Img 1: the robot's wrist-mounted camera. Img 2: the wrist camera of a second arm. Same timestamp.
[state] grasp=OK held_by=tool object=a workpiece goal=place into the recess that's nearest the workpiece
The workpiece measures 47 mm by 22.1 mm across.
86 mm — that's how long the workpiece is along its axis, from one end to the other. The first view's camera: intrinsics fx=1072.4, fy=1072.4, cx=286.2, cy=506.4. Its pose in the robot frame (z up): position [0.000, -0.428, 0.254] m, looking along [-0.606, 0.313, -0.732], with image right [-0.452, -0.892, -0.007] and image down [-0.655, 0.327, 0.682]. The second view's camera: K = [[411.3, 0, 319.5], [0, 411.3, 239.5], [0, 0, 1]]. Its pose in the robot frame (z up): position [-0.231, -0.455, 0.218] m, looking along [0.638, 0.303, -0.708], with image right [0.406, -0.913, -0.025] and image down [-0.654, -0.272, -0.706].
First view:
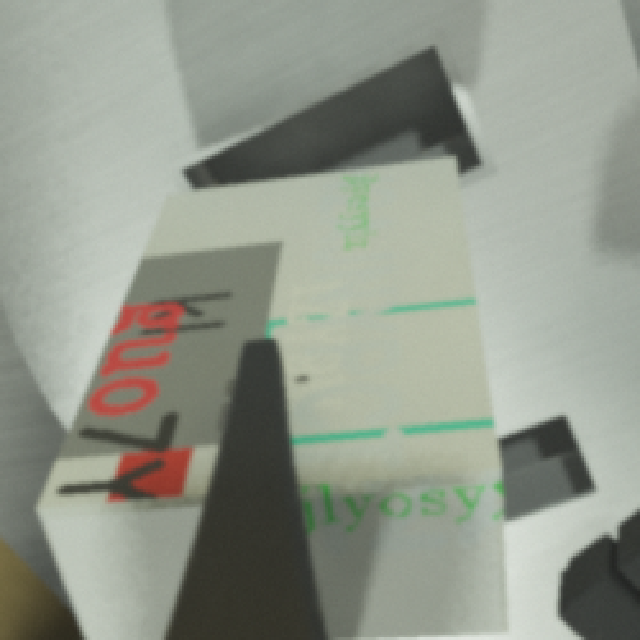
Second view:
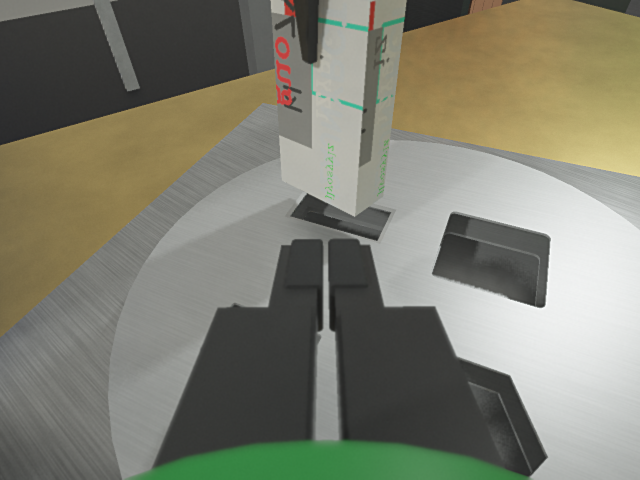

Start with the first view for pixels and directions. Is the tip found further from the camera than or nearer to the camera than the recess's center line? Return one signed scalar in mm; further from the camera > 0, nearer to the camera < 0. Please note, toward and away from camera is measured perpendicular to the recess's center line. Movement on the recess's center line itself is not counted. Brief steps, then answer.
The first view: tip at (318, 237), recess at (331, 169)
The second view: tip at (331, 189), recess at (340, 213)
Let g be the gap along the axis, d the offset away from the first view's camera, and s the offset to the right in the first view
s ≈ -2.8 mm
In the first view it looks 10.7 mm out along the axis: 0.43 g + 0.9 d + 0.01 s = 10.7
In the second view it looks 11.5 mm out along the axis: 0.75 g - 0.47 d - 0.47 s = 11.5
Solving: g = 16.2 mm, d = 4.2 mm
Answer: 4.2
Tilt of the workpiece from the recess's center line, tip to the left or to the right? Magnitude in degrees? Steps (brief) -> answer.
Tip at (318, 237)
50 mm back along its center line: (300, 394)
If it were straight, that would be at (323, 422)
The difference has a component of 22.2 px to the left
At about 7.52 px/mm, that's 22.2 / 7.52 = 3.0 mm
Its rear end leans asin(3.0 / 50) = 3° that way, so its tip points to the right
Answer: right, 3°
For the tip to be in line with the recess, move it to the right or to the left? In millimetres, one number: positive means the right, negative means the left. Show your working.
Tip at (318, 237), recess at (331, 169)
Gap along the axis ≈ 16.3 mm
Pushed straight in, it lands at (317, 192)
Its miss has a component of 15.5 px to the left
Scale that way ≈ 5.62 px/mm
Offset = 15.5 / 5.62 = 2.8 mm
Answer: 2.8
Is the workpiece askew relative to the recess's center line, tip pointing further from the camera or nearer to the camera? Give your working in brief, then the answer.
If it were straight, the workpiece would be seen about 29° from end-on
It's seen about 24° from end-on
Its rear end leans 29 - 24 = 5° nearer to the camera, so its tip points further from the camera
Answer: further
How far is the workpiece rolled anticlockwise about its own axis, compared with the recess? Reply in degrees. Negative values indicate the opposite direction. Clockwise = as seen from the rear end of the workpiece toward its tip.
-18
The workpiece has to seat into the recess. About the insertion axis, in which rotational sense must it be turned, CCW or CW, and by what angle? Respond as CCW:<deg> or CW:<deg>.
CCW:18
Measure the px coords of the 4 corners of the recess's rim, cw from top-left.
(180, 172), (435, 46), (484, 167), (242, 275)
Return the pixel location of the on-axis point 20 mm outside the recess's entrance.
(334, 225)
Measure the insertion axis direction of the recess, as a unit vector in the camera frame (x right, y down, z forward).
[0.01, -0.68, 0.73]
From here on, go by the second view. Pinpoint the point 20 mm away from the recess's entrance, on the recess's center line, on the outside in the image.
(341, 182)
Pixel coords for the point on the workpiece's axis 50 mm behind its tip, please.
(333, 88)
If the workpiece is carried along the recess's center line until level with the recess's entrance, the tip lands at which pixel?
(331, 214)
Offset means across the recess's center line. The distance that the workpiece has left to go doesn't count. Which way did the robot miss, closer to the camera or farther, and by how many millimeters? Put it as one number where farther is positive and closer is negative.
-0.9 mm
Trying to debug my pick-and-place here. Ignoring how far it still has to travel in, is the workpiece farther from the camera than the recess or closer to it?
Closer
